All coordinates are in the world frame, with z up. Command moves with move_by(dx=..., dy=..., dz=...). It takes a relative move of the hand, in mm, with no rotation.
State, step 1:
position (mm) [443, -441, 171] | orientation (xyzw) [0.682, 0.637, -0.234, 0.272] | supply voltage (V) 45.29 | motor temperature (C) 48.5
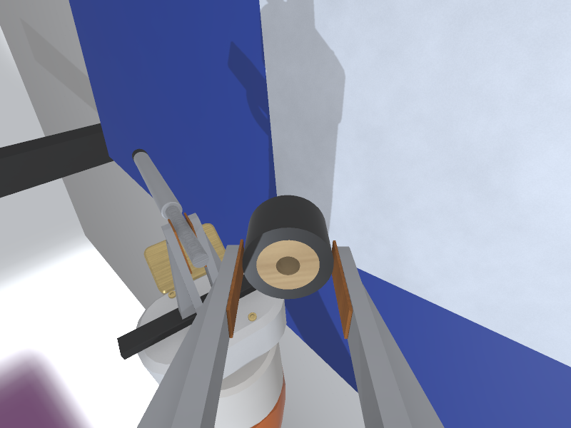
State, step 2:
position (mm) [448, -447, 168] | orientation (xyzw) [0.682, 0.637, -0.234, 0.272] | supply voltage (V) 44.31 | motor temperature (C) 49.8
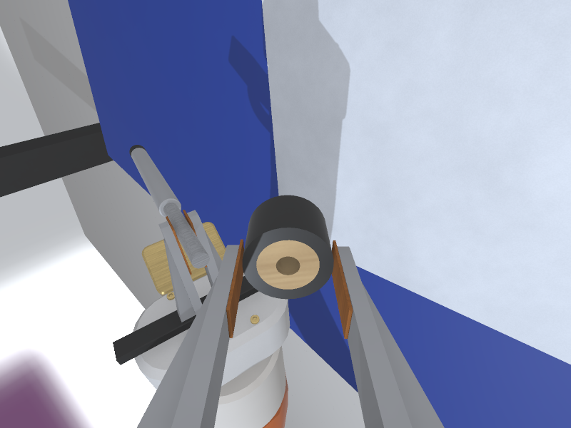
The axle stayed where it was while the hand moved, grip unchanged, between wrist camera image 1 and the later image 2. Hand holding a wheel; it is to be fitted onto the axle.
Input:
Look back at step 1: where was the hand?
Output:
[443, -441, 171]

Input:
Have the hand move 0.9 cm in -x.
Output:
move_by(dx=-9, dy=0, dz=0)
